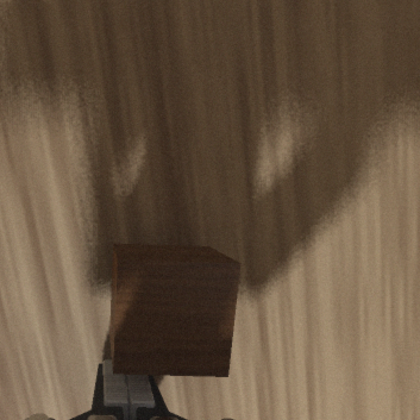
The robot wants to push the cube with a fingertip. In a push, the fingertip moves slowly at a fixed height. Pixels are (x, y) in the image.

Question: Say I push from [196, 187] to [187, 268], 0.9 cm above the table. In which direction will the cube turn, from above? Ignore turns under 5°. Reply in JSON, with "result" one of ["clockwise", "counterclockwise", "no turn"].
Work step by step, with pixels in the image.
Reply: In the image, it goes mostly down.
The center of mass is at [165, 304]. Projected to the push's height, it's at [162, 298].
The push's line passes right of the center of mass.
Pushing down, right of the center of mass, turns it clockwise.
Answer: {"result": "clockwise"}
